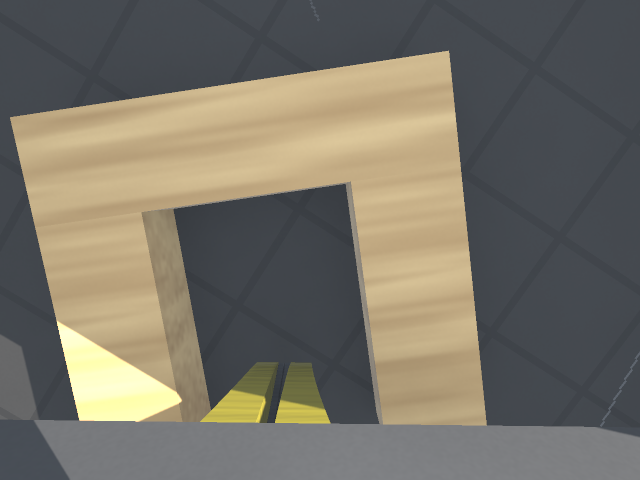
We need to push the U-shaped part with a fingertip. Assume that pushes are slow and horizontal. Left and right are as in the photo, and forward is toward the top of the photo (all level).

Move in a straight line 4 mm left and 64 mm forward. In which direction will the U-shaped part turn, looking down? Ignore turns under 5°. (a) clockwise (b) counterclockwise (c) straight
c

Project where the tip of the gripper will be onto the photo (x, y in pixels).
(266, 142)
